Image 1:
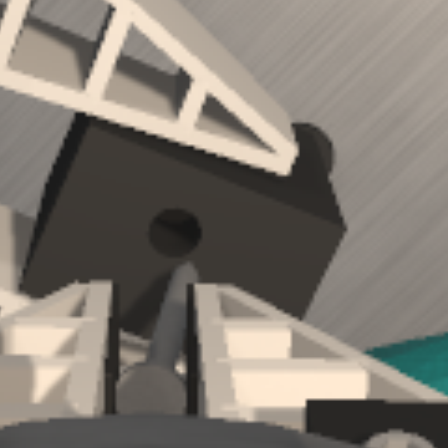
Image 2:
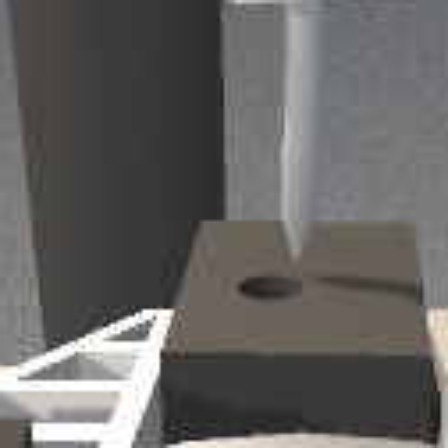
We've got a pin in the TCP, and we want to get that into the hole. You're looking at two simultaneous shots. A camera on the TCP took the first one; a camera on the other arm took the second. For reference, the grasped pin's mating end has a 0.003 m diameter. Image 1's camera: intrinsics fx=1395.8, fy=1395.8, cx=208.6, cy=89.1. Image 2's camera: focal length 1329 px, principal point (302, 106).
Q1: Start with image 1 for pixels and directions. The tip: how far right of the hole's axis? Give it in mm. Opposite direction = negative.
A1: +2
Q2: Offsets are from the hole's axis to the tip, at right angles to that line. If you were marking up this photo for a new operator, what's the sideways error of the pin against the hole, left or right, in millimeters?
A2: Right, 2 mm
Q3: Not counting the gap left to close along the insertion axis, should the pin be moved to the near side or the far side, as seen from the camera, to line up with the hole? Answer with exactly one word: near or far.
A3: near
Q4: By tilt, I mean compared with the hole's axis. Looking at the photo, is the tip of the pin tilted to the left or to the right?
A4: To the right.
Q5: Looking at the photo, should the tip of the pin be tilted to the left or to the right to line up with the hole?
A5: To the left.
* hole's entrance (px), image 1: (174, 233)
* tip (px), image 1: (189, 264)
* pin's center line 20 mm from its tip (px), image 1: (167, 338)
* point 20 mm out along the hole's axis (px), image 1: (176, 306)
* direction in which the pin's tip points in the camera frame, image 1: [0.09, -0.25, 0.96]
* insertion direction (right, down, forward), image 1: [-0.03, -0.26, 0.96]
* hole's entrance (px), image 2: (271, 287)
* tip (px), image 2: (297, 259)
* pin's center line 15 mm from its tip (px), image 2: (302, 103)
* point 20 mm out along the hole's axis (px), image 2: (270, 64)
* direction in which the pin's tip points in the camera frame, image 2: [-0.03, 0.93, 0.36]
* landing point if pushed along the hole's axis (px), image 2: (297, 276)
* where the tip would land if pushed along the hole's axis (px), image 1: (189, 258)
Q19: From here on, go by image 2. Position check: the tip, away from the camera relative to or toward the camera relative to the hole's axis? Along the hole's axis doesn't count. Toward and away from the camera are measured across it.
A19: away
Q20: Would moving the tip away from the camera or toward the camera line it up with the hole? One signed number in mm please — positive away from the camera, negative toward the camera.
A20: -3
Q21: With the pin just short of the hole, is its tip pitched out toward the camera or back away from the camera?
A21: Back away from the camera
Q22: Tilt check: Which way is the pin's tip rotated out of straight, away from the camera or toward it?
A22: The tip is rotated 7° away from the camera.
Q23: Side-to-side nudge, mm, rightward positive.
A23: -2 mm
